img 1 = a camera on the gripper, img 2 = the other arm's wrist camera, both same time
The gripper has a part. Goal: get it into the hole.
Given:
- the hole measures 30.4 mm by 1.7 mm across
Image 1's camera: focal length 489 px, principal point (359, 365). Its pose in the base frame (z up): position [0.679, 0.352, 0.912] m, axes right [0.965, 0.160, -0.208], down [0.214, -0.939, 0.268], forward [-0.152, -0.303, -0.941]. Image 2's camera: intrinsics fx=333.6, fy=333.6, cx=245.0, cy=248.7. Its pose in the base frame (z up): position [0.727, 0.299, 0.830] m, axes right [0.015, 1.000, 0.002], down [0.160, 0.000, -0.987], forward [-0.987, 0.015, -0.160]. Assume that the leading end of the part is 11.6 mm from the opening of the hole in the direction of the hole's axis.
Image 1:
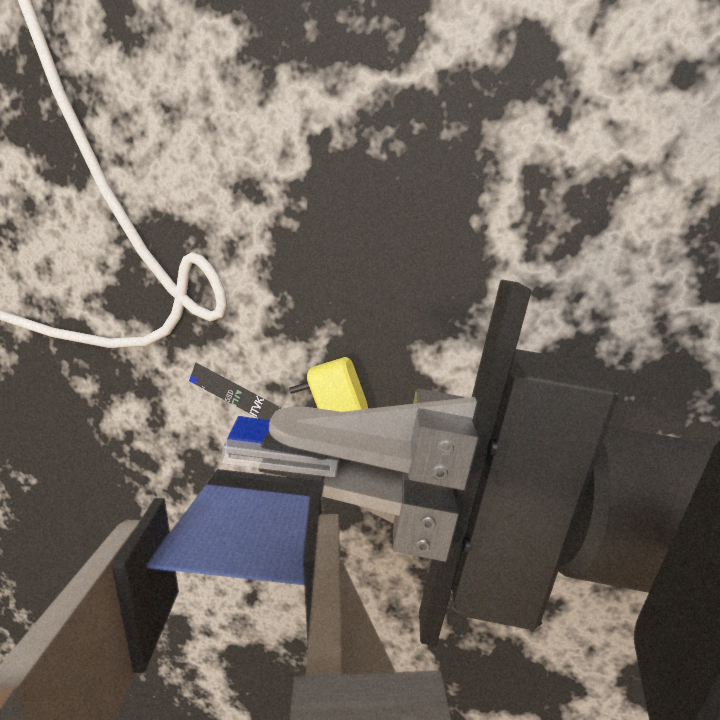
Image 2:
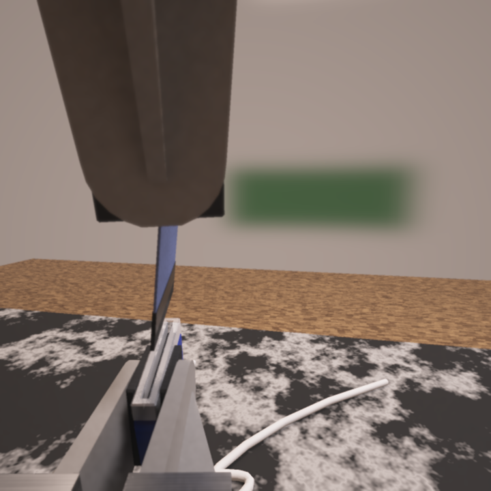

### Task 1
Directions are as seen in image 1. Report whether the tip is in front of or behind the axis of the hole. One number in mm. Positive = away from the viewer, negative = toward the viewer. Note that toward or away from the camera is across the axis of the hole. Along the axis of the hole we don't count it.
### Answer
-1.7

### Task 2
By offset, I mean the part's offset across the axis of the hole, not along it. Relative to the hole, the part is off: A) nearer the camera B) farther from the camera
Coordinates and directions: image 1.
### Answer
A

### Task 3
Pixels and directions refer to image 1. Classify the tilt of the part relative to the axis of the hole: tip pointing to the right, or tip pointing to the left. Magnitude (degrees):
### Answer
right, 4 deg

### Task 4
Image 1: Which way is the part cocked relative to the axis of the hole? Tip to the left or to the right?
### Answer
right

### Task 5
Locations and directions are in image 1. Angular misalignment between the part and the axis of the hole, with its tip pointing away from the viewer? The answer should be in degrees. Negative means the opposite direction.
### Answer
7

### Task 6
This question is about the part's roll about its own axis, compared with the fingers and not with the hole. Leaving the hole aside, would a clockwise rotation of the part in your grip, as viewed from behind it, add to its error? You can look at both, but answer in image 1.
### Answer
Yes

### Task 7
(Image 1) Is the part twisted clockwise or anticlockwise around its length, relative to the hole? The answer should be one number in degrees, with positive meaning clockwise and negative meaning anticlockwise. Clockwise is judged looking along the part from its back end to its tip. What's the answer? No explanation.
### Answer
-2
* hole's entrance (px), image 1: (279, 462)
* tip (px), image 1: (270, 476)
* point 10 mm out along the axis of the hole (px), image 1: (275, 480)
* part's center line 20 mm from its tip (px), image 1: (255, 510)
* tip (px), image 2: (163, 316)
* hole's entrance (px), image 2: (159, 353)
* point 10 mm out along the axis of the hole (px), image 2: (155, 324)
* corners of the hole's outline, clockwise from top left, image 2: (167, 321), (172, 321), (148, 397), (141, 397)
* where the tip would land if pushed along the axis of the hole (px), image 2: (167, 350)
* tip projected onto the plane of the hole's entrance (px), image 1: (276, 456)

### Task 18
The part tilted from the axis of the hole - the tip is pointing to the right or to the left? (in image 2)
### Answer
left
